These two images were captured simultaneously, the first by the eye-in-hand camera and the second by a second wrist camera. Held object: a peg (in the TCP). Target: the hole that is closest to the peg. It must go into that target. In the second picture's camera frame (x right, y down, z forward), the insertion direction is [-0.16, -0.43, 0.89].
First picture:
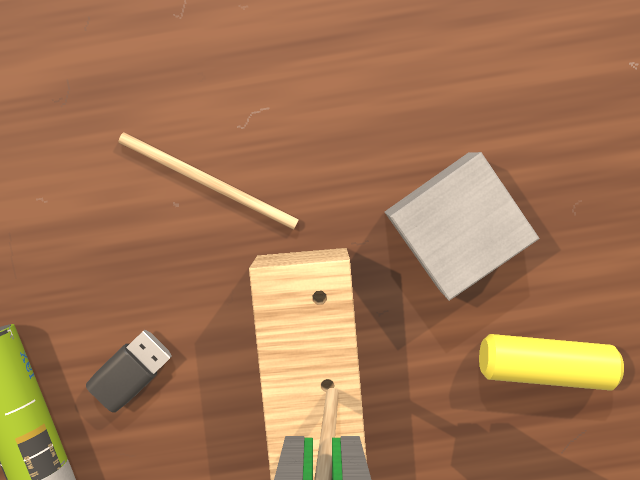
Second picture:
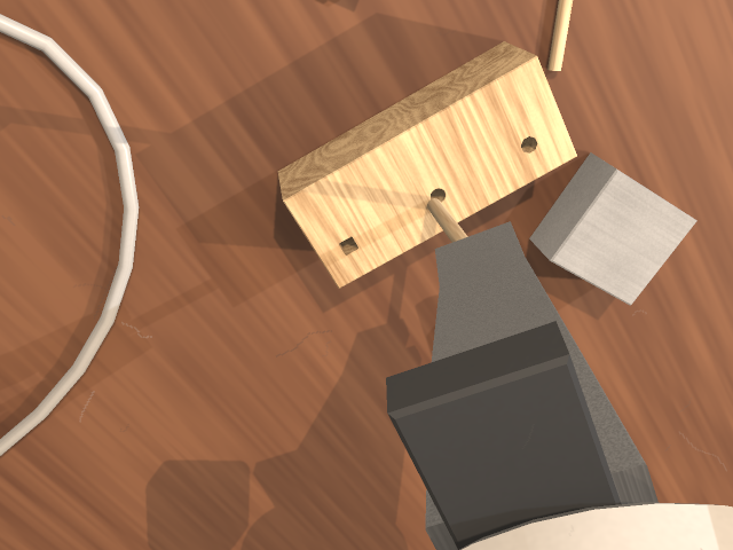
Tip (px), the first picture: (332,393)
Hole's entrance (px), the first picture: (327,386)
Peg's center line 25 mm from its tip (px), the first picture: (329,424)
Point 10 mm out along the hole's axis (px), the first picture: (327,397)
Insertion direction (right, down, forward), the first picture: [0.00, -0.13, 0.99]
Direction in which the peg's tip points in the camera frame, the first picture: [0.06, -0.13, 0.99]
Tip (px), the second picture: (434,205)
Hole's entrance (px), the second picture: (438,196)
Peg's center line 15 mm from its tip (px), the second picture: (446,221)
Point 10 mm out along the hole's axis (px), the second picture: (446,207)
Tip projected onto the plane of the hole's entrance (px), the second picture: (433,203)
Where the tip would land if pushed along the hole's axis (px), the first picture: (332,392)

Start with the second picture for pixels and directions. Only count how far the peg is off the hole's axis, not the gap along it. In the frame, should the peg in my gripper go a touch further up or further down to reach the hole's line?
up

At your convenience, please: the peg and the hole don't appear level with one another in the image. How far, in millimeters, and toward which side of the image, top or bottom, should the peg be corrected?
Toward the top, 2.3 mm

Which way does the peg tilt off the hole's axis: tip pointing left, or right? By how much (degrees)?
1 degree right

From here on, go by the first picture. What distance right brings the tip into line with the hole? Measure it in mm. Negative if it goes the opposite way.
-1.5

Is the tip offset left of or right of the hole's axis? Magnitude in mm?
1.5 mm right
